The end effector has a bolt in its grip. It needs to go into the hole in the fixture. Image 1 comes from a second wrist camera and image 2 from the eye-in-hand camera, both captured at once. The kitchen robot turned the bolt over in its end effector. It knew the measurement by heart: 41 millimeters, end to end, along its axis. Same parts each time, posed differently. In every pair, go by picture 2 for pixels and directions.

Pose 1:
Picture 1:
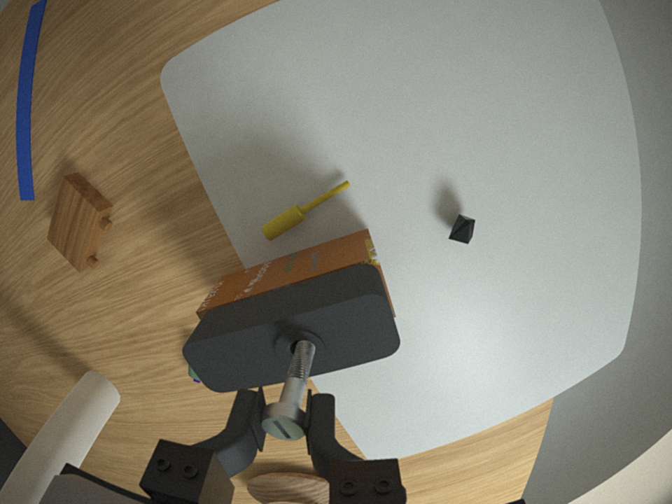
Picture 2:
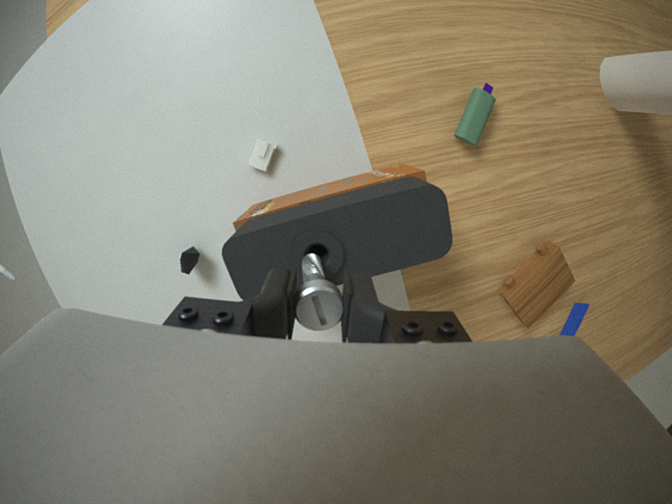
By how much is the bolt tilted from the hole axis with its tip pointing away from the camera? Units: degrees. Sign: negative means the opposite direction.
3
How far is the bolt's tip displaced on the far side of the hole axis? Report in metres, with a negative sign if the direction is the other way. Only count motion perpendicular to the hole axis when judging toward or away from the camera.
0.0029

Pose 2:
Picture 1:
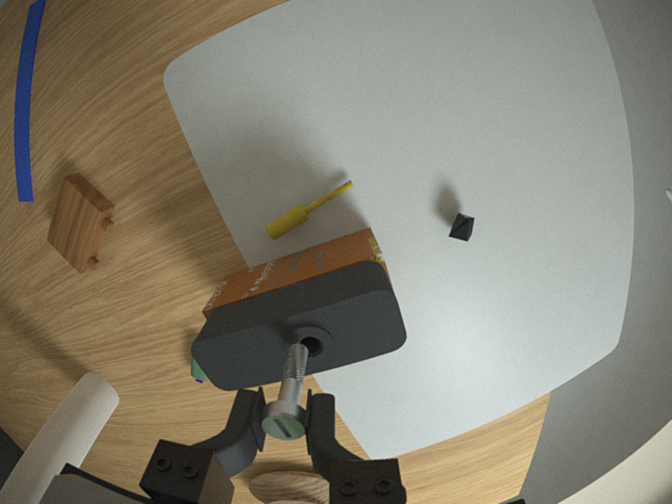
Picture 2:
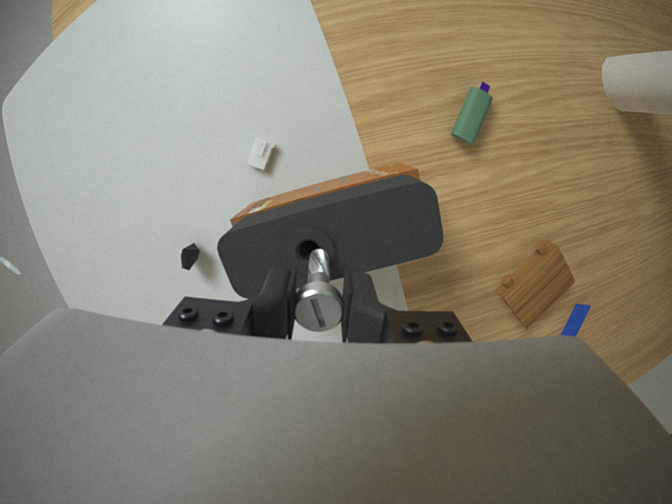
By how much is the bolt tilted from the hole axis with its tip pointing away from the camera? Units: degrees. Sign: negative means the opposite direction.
-1
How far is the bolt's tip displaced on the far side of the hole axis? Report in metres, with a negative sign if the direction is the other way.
0.0003
